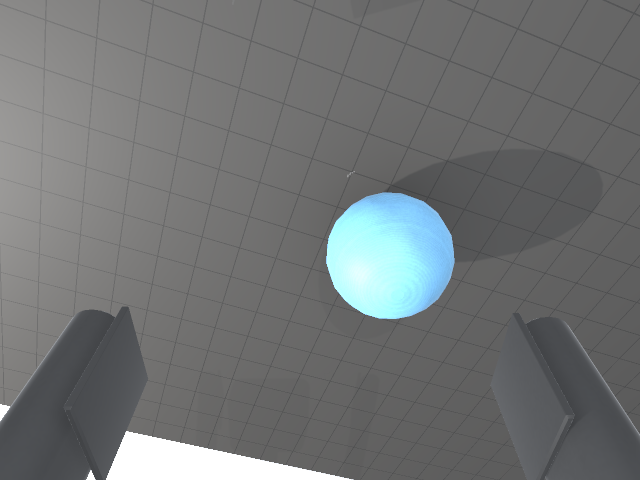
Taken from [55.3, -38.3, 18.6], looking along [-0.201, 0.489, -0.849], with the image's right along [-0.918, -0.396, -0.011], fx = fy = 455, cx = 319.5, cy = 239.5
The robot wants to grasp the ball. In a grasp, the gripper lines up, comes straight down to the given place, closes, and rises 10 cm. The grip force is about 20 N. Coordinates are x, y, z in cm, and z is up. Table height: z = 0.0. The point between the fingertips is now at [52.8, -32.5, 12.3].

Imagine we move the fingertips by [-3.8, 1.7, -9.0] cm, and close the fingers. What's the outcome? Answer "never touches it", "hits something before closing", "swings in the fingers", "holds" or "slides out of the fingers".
holds

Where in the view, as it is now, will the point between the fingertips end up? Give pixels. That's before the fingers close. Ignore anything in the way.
[393, 238]

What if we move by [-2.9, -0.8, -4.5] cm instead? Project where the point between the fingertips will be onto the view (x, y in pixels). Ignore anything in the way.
[427, 239]

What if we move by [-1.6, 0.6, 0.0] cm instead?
[381, 389]

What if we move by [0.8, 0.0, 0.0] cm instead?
[278, 333]

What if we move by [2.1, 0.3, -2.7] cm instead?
[235, 244]

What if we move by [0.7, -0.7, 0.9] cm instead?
[298, 348]

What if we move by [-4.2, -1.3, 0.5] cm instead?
[550, 384]

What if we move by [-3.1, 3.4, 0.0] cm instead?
[382, 478]

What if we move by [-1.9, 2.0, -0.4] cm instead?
[360, 415]
